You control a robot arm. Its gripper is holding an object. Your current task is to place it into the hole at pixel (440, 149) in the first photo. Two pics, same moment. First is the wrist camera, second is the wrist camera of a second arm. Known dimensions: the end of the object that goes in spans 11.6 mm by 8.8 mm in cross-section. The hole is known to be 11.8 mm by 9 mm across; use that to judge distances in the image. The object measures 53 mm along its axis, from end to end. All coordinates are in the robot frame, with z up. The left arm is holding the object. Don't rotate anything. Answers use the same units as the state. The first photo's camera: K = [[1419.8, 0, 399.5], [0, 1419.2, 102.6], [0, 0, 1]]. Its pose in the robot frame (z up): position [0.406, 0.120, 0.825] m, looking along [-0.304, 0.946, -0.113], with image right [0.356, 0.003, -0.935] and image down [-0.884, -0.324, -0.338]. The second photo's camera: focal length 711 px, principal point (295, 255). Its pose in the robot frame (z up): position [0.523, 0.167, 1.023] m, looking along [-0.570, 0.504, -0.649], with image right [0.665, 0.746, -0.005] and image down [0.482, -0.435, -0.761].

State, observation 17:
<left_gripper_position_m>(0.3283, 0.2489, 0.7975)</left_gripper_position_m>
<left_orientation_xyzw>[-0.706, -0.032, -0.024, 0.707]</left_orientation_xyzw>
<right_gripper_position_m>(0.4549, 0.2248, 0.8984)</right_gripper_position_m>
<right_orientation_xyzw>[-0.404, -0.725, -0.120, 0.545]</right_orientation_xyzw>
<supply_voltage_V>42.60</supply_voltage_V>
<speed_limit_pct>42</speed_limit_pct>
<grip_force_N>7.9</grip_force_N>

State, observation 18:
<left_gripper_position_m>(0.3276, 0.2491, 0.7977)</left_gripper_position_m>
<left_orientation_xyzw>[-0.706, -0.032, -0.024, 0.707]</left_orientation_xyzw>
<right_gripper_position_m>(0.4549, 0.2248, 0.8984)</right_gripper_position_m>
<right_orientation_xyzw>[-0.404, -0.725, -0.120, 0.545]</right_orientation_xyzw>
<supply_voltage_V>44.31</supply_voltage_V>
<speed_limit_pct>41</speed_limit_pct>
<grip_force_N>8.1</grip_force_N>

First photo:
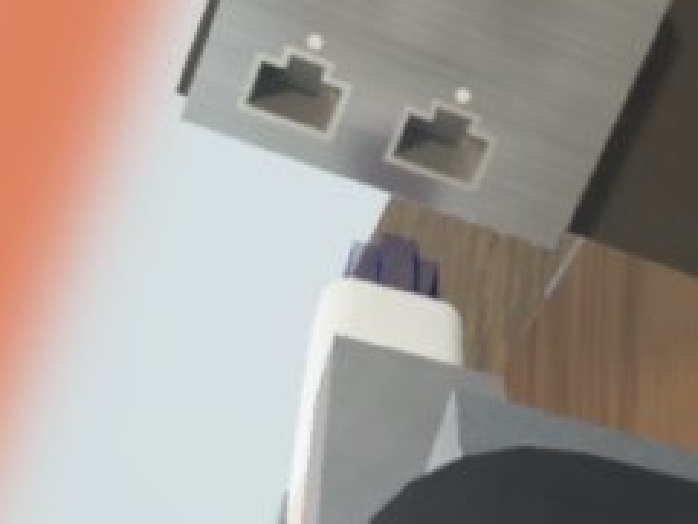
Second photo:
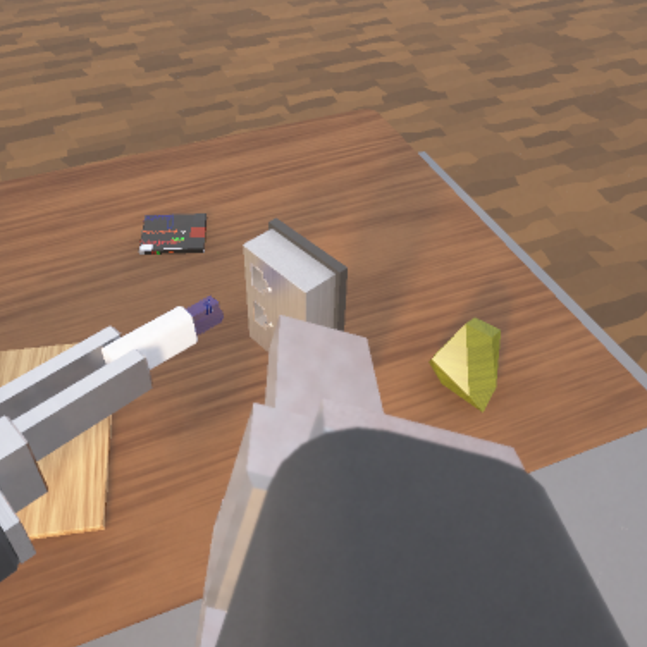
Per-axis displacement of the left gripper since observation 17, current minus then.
(-0.0007, 0.0002, 0.0002)
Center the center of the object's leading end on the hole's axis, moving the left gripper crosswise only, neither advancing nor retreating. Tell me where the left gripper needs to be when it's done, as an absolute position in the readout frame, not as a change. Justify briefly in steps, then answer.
Now at (0.3276, 0.2491, 0.7977)
Move by (0.0142, 0.0000, -0.0021)
x: 0.3276 + 0.0142 = 0.3418
y: 0.2491 + 0.0000 = 0.2491
z: 0.7977 - 0.0021 = 0.7956
Final answer: (0.3418, 0.2491, 0.7956)
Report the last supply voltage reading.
44.31 V
